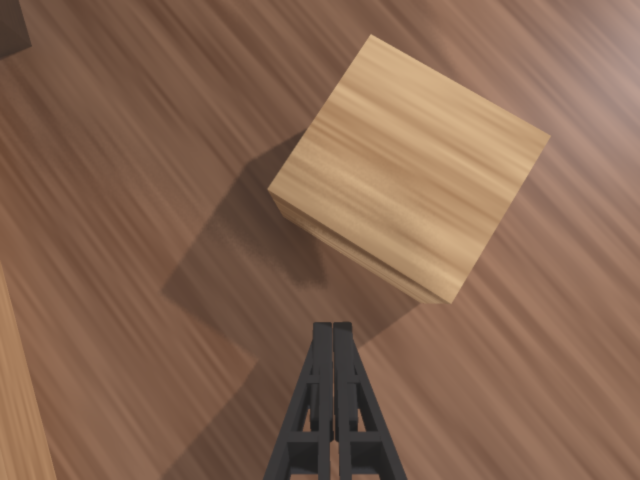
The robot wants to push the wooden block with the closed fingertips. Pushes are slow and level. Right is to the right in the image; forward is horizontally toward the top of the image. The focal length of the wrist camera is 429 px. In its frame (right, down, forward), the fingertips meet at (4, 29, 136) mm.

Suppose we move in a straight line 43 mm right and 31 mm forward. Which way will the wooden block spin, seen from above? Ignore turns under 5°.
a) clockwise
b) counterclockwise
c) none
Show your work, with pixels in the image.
The push goes from (332, 333) to (466, 234).
In the image, it goes mostly right.
The center of mass is at (398, 181). Projected to the push's height, it's at (396, 185).
The push's line passes below the center of mass.
Pushing right, below the center of mass, turns it counterclockwise.
Answer: b

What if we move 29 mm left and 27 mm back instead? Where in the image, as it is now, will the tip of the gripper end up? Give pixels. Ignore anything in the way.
(240, 421)

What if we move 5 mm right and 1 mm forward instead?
(349, 331)
